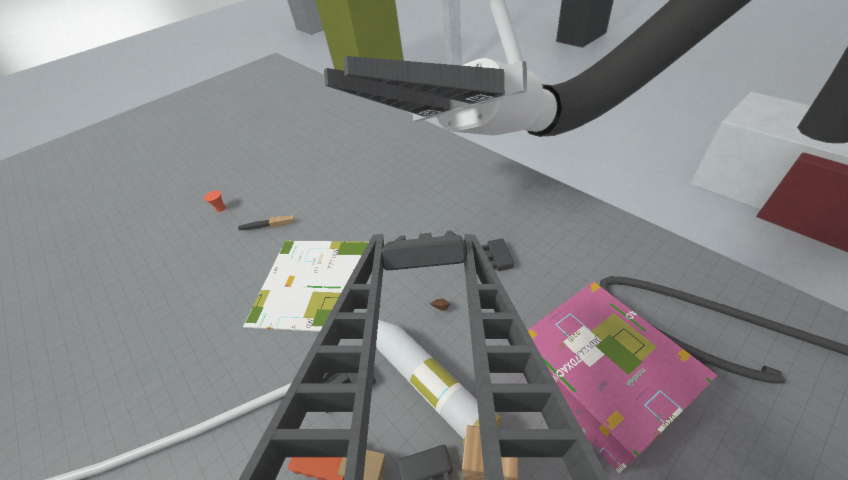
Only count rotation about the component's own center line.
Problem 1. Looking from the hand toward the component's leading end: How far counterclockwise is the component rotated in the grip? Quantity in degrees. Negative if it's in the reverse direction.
+6

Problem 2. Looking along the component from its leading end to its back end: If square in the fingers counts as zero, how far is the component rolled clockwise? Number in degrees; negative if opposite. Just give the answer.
+6

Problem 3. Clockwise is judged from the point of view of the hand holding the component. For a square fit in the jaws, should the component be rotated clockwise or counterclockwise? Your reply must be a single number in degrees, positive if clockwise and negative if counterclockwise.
+6

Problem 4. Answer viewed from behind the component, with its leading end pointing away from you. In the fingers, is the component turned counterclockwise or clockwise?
counterclockwise
